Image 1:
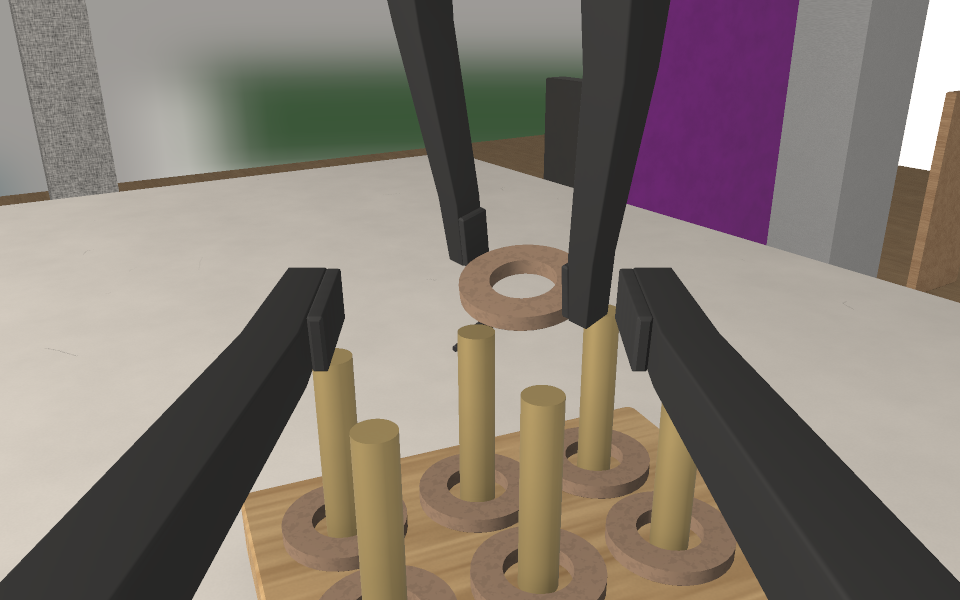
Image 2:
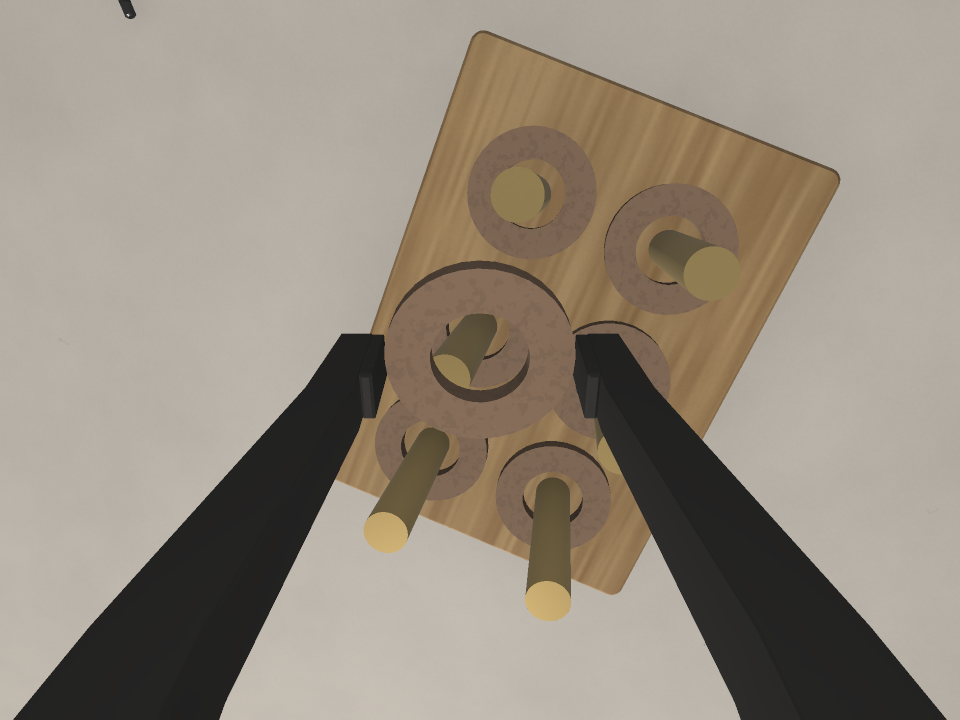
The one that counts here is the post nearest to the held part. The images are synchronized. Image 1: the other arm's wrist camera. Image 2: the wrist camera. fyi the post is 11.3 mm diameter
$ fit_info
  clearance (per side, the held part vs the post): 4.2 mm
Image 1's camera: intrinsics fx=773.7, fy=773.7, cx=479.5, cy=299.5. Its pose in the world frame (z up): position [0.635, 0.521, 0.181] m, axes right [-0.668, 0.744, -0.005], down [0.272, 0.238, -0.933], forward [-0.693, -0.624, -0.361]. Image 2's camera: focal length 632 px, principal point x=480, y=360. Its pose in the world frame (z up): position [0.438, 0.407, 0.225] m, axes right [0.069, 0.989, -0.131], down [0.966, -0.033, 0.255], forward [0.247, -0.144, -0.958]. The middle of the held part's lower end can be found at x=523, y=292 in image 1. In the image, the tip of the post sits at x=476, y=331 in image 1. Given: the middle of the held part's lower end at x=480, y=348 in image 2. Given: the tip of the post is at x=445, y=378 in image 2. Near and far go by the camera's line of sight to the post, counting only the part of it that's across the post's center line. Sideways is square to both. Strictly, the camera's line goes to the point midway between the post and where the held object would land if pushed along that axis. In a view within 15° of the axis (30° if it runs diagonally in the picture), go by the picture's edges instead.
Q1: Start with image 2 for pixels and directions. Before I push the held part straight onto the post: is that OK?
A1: Not yet. Tilt the held part's back end 13° to the left and 7° nearer to the camera, pivoting on its leading end. Move the held part 2.9 mm to the left and 13.7 mm further from the camera. Then slide it straight on.
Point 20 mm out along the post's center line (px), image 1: x=475, y=268
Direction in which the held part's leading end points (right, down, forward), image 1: [0.07, 0.81, 0.58]
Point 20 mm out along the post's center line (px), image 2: x=427, y=406
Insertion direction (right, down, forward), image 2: [0.13, -0.25, 0.96]
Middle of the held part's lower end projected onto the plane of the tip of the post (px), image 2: x=487, y=335
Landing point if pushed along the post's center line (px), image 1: x=523, y=330

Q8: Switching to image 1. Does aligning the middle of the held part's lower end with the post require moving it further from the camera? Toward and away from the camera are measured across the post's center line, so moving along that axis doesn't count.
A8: No

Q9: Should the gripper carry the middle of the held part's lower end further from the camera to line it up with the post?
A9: No
